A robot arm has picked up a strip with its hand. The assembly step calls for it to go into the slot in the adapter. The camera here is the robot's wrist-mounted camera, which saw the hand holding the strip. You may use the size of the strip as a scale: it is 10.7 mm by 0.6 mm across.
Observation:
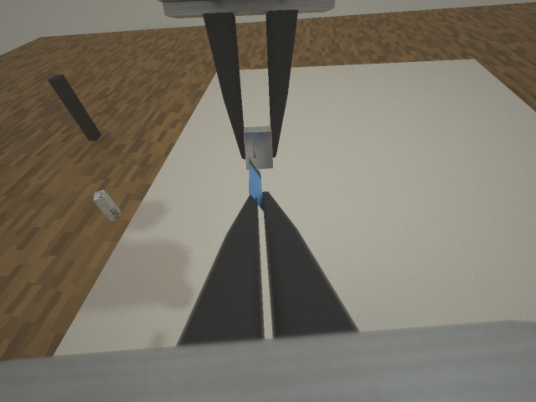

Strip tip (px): [255, 165]
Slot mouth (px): [254, 150]
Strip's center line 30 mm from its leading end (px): [255, 187]
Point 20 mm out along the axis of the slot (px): [254, 160]
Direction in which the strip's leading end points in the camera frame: [-0.05, -0.44, 0.90]
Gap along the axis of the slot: 23 mm
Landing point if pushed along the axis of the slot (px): [254, 152]
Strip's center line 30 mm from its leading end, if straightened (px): [255, 187]
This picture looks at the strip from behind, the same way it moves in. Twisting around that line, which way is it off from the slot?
Counterclockwise.
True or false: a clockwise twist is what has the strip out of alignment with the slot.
False
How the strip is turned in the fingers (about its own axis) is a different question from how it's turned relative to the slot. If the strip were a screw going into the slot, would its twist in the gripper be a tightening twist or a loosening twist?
It would be a loosening twist of 31 degrees.
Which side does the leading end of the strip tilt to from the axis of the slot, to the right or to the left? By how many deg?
0°
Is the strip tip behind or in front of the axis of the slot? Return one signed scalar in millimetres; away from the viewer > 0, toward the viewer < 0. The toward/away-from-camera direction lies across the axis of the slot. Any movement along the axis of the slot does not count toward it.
2
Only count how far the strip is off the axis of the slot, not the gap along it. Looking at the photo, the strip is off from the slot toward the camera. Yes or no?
No
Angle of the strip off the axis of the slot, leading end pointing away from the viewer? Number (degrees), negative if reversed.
0
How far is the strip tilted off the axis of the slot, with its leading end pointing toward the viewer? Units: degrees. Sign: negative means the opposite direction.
0
